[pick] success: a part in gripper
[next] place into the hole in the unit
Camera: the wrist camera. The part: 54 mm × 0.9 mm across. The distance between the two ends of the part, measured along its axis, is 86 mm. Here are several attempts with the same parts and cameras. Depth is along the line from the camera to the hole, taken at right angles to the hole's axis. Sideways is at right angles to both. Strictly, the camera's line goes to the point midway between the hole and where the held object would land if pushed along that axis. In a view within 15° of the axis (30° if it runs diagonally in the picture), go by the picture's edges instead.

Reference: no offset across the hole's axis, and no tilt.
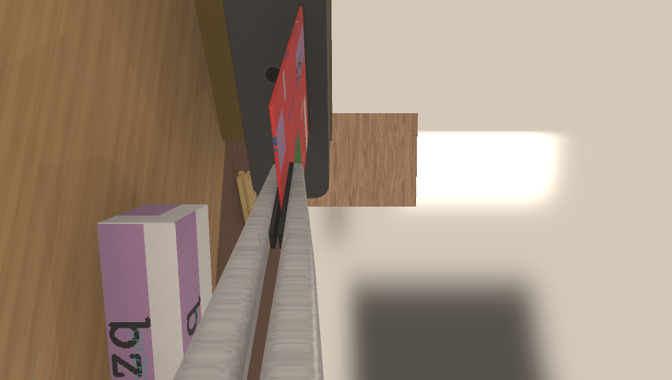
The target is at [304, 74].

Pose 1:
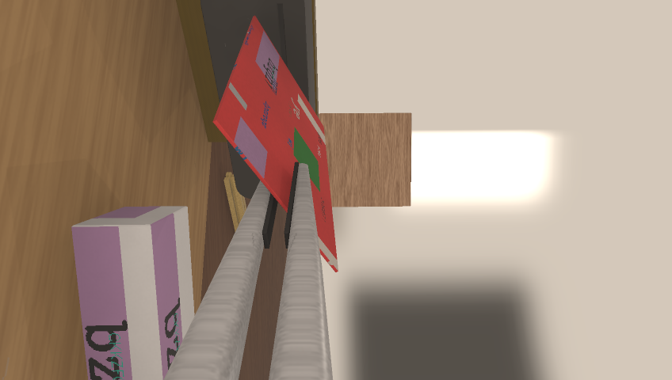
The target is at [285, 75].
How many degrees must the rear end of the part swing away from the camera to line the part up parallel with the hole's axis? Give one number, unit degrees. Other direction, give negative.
1
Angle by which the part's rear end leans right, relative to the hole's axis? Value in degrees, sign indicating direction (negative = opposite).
3

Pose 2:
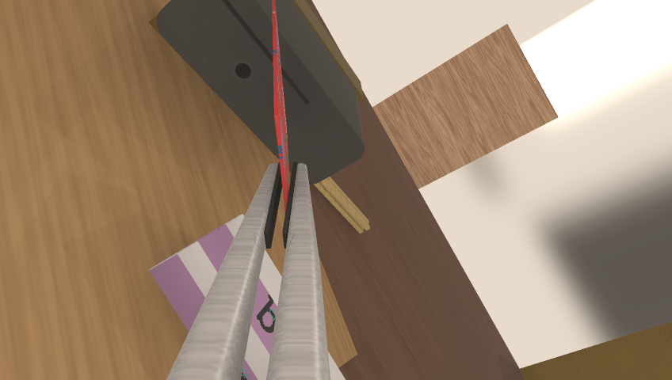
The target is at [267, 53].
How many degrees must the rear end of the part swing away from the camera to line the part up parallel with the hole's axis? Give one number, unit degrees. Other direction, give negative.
-1
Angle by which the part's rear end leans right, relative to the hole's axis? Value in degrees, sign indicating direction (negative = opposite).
7

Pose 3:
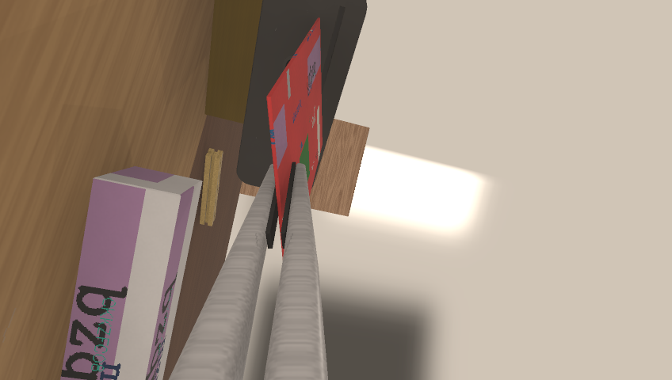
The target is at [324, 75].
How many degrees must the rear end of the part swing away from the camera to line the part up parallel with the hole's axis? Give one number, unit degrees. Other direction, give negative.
3
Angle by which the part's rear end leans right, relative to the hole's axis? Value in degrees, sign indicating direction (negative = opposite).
-5

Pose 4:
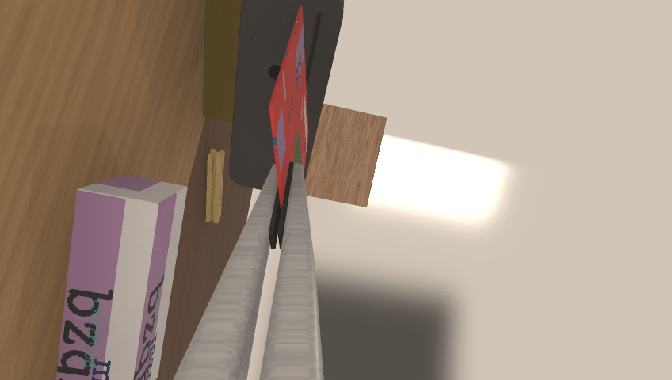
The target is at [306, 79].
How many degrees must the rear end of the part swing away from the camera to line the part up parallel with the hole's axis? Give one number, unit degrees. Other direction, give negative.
2
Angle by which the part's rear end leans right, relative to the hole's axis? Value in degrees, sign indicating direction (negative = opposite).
1
